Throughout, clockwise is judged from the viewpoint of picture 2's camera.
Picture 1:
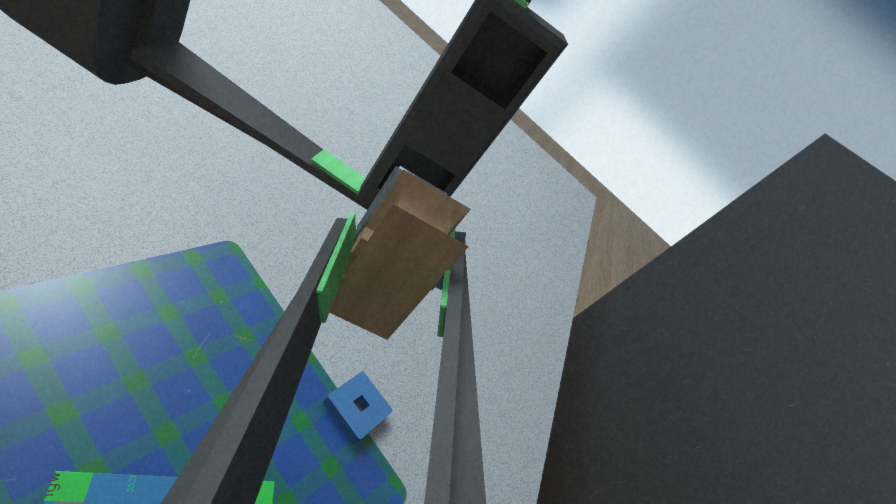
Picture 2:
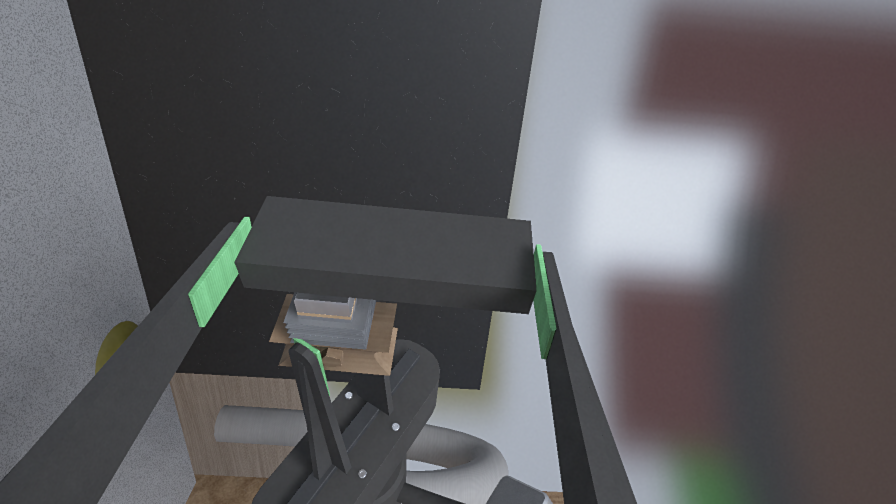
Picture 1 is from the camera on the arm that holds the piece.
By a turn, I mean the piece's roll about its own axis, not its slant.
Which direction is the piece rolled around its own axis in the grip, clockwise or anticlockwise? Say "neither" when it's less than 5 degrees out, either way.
anticlockwise
